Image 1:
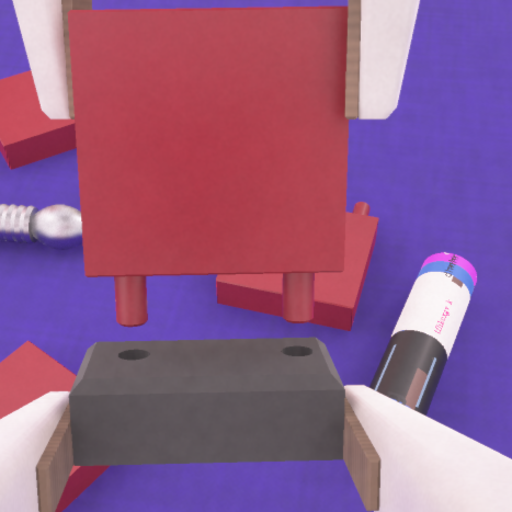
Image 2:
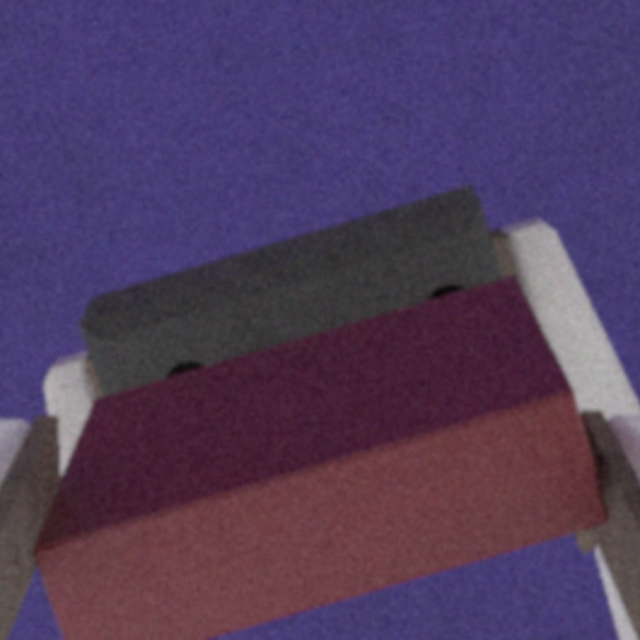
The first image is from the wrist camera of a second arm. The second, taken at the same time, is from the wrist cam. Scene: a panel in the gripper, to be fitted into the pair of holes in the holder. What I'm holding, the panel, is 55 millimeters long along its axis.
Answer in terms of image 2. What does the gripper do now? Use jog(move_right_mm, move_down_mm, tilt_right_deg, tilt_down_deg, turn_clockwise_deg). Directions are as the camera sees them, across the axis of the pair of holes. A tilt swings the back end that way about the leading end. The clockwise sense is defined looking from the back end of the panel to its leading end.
jog(0.0, 0.1, 0, 0, 0)
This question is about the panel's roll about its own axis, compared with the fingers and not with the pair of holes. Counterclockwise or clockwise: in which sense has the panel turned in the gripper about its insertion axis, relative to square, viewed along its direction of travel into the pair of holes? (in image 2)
Counterclockwise
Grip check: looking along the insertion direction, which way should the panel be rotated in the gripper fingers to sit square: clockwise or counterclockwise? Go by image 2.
Clockwise
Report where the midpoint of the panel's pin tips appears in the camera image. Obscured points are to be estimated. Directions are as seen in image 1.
x=215, y=321
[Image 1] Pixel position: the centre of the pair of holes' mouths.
x=215, y=352
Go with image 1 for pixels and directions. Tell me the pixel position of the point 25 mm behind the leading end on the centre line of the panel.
x=213, y=189
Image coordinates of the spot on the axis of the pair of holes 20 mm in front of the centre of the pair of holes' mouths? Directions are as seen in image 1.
x=214, y=250
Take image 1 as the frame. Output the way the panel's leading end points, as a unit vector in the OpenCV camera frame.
[0.02, 0.95, 0.30]
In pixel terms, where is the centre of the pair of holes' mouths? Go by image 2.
x=320, y=348
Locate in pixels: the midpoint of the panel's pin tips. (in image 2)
x=320, y=362
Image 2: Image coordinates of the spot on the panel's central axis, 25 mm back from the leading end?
x=320, y=428
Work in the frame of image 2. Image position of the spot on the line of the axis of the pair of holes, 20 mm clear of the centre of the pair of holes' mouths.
x=320, y=396
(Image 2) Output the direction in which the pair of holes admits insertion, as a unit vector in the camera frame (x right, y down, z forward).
[-0.03, -0.22, 0.98]
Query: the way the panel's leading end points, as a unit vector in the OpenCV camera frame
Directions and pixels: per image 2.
[-0.03, -0.22, 0.98]
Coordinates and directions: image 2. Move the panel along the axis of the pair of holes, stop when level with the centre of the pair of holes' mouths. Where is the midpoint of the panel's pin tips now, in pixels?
x=320, y=348
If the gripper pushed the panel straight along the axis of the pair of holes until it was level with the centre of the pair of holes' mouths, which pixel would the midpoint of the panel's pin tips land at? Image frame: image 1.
x=215, y=352
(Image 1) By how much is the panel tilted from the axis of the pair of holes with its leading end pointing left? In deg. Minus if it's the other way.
0
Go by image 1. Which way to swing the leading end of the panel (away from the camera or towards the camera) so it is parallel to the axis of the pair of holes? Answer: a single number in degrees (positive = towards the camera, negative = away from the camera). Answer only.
0
